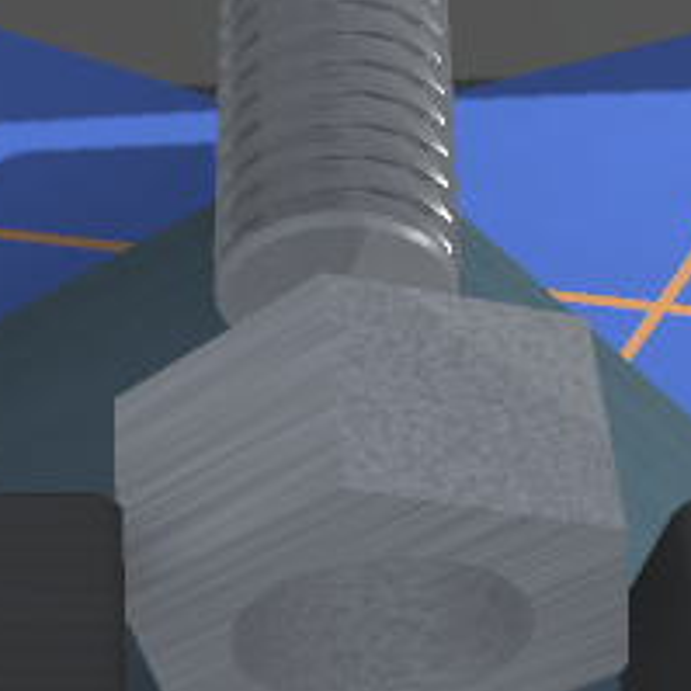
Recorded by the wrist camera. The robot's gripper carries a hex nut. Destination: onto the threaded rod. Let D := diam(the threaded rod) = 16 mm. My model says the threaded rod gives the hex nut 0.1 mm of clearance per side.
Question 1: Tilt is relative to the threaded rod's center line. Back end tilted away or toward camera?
toward
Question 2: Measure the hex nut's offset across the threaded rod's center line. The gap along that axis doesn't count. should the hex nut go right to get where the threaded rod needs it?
no
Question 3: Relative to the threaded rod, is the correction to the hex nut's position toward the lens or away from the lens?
Away from the lens
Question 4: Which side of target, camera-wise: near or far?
Near.
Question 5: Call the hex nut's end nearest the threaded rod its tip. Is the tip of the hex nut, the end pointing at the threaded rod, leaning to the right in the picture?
No
